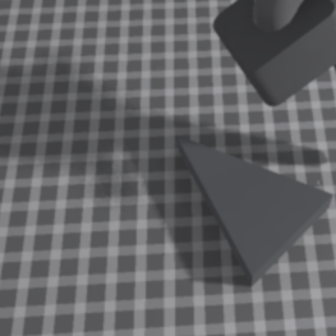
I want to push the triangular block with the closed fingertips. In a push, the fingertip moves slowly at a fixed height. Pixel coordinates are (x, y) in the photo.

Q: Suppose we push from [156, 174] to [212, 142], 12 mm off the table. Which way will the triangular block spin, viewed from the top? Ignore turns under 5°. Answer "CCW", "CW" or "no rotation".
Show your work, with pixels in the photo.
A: In the photo, it goes mostly right.
The center of mass is at [251, 205].
The push's line passes above the center of mass.
Pushing right, above the center of mass, turns it clockwise.
Answer: CW
